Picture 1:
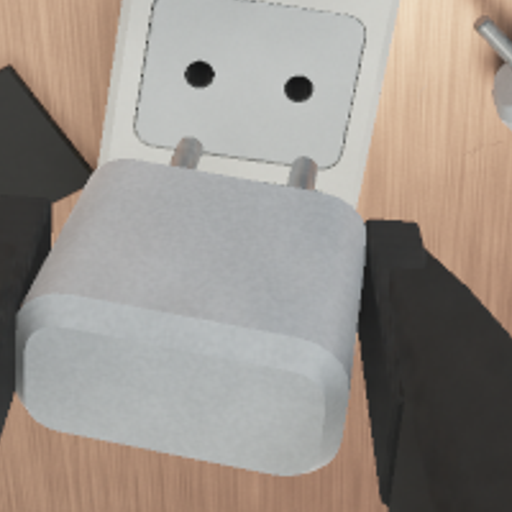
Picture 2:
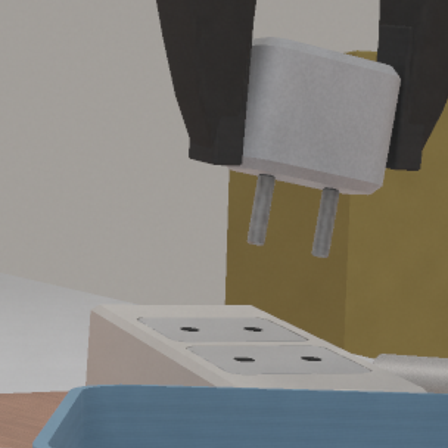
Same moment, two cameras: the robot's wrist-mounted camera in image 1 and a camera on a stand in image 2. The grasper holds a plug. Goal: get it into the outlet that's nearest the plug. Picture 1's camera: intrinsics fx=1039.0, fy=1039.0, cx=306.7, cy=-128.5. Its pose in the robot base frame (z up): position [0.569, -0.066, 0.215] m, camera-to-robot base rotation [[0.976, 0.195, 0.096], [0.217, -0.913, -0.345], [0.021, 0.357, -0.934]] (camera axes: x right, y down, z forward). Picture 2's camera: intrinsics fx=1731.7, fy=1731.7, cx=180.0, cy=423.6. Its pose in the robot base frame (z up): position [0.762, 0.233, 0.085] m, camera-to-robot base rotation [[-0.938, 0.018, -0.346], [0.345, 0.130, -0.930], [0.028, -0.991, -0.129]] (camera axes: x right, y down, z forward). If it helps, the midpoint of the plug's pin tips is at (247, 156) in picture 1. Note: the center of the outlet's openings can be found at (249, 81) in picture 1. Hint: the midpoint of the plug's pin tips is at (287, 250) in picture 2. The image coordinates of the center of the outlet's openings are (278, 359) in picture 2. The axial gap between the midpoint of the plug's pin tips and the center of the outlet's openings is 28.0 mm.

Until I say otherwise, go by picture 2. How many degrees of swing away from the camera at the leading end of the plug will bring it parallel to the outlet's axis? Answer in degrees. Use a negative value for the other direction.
10.8
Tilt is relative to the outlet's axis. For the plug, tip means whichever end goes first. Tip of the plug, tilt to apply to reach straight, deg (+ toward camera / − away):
-10.8°
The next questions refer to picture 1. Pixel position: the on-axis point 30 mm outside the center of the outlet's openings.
(247, 161)
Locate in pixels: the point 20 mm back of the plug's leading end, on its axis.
(222, 237)
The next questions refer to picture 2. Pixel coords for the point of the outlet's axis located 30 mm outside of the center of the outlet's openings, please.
(288, 242)
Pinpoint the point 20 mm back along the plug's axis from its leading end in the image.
(301, 171)
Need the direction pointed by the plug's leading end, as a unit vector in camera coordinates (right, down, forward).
[-0.17, 0.98, 0.07]
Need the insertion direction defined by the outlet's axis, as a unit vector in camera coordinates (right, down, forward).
[-0.08, 0.97, 0.25]
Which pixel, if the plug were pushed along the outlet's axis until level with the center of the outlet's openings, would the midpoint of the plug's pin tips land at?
(277, 359)
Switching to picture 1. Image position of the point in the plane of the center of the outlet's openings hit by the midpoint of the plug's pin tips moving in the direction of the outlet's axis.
(249, 82)
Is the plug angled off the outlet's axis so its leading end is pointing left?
no
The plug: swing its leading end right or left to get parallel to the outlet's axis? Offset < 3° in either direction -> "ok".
left
